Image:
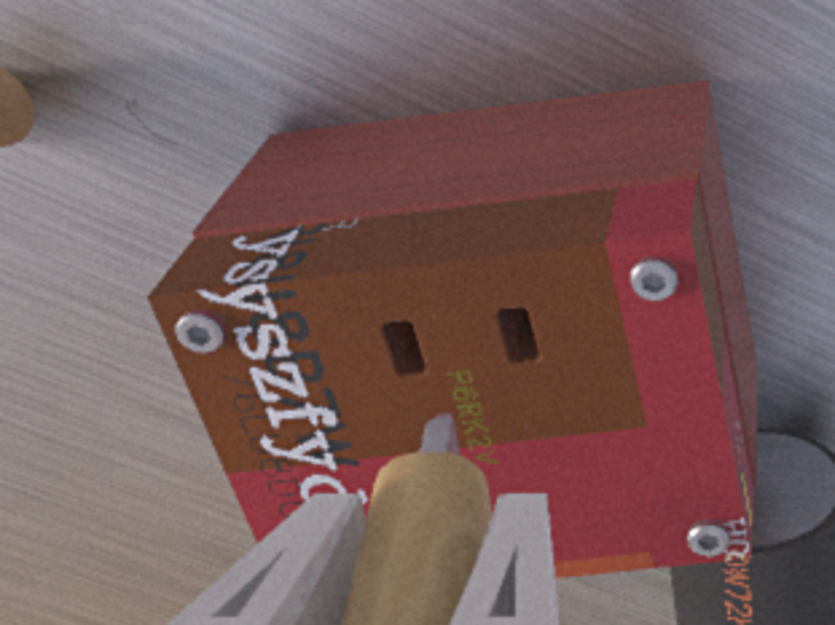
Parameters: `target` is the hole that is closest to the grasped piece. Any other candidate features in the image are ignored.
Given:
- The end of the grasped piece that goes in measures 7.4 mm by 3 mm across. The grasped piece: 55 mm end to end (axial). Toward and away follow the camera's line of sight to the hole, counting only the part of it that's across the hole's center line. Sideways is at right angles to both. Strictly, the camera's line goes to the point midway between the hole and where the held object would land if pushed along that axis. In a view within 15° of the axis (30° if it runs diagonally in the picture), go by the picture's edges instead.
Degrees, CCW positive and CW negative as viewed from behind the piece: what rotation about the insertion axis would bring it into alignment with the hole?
7°

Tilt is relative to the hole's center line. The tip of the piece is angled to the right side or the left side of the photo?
It is angled to the left side.

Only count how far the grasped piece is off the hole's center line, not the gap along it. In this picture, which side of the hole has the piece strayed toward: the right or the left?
It has strayed toward the left.

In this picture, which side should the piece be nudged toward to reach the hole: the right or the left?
It should be nudged toward the right.

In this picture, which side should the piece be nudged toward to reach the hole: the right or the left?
It should be nudged toward the right.

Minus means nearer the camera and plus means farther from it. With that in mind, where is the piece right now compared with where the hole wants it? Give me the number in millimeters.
-1.7 mm

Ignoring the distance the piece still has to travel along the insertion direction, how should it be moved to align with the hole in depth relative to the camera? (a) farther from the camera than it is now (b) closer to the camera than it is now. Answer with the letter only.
a

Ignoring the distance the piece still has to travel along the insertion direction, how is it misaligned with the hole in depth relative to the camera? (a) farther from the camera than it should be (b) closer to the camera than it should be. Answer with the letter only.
b
